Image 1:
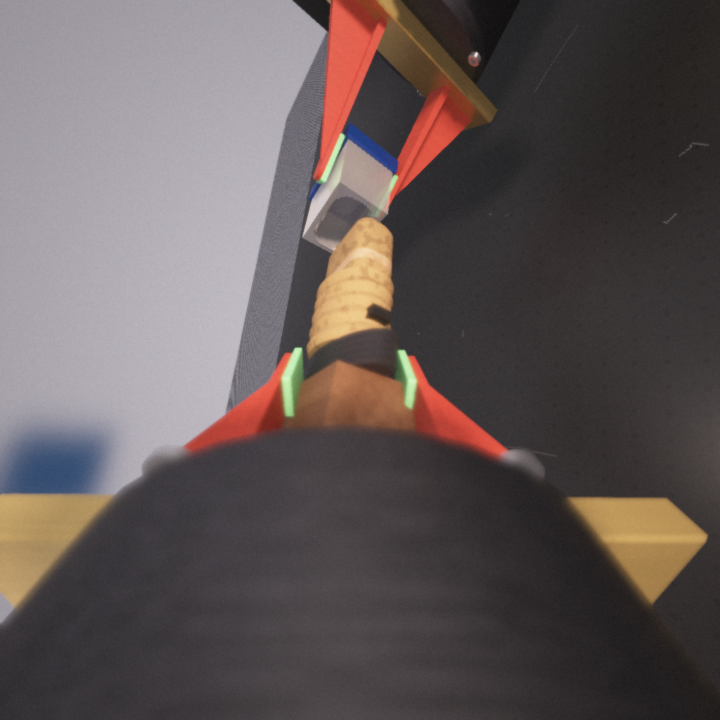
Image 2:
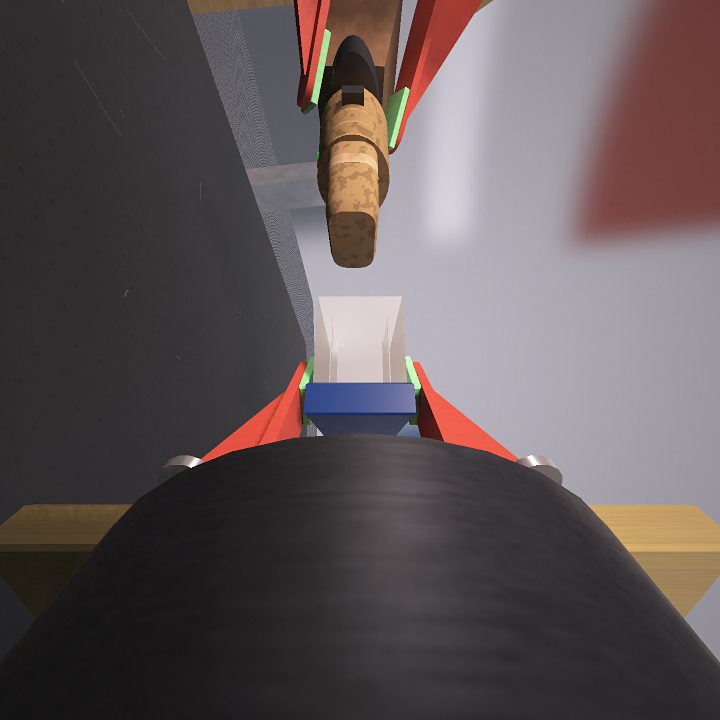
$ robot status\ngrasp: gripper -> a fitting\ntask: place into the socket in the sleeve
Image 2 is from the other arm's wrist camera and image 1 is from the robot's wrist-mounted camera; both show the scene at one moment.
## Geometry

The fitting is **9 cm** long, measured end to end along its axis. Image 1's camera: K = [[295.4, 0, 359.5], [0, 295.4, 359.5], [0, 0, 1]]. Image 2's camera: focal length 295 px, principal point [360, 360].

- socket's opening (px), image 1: [342, 226]
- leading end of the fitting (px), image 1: [360, 244]
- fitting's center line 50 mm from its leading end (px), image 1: [346, 357]
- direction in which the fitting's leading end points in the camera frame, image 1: [0.09, -0.90, 0.42]
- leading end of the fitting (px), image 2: [352, 243]
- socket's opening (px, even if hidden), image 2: [360, 327]
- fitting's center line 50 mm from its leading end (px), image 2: [354, 134]
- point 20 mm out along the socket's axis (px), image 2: [360, 280]
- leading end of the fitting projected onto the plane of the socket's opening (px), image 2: [352, 300]
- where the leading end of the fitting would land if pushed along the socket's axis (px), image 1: [366, 205]
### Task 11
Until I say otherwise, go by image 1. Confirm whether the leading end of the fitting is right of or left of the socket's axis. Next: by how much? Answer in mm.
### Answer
right, 9.1 mm
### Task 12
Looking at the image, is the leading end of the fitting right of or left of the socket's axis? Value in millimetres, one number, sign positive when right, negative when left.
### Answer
9.1
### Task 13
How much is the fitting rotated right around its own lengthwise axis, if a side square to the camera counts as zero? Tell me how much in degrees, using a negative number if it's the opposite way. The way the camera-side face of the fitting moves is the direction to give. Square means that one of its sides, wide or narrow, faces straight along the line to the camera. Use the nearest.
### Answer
28
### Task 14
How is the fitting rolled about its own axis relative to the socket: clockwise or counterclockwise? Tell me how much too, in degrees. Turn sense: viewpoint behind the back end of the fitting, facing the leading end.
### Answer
0 degrees
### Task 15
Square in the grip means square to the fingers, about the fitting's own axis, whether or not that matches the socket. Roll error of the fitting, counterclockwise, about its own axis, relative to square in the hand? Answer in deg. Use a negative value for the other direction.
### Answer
-31
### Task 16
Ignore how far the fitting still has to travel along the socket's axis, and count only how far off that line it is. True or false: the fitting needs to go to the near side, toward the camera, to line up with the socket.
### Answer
False
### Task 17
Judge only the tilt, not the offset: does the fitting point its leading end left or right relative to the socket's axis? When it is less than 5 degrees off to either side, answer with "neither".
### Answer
neither
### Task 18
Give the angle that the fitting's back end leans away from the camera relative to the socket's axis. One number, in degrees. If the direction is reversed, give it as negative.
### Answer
-3
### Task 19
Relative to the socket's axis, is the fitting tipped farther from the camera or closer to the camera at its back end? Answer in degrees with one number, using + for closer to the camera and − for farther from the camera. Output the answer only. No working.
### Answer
3
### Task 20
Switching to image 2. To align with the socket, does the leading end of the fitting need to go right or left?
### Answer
right
